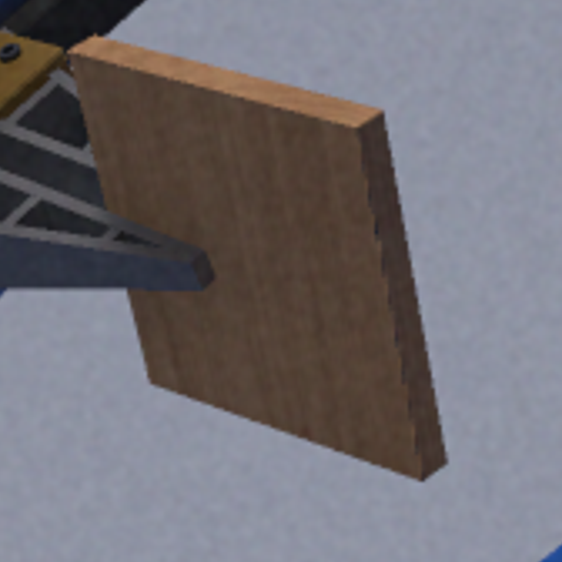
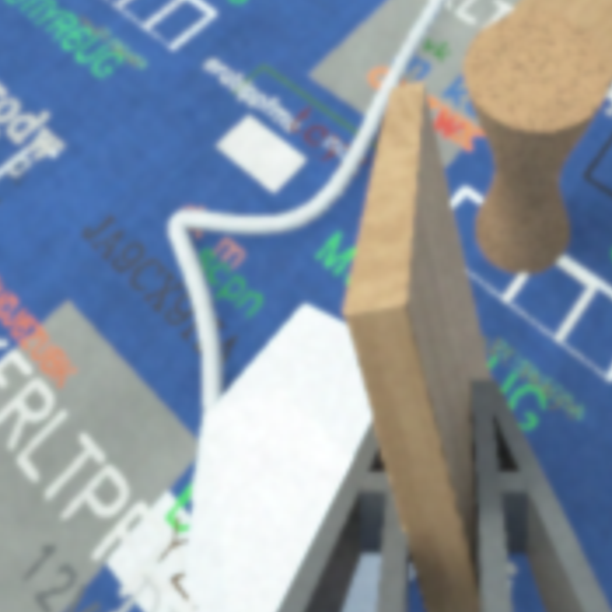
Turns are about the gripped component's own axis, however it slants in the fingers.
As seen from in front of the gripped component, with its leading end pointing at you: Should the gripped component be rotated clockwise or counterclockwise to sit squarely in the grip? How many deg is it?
12 degrees counterclockwise
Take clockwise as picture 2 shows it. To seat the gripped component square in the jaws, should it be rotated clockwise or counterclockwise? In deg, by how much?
12 degrees clockwise
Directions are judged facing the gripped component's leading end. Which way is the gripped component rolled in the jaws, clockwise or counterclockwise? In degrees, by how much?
12 degrees clockwise
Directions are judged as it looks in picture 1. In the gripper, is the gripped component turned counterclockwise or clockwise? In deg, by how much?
12 degrees clockwise
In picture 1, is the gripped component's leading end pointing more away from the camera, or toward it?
Toward
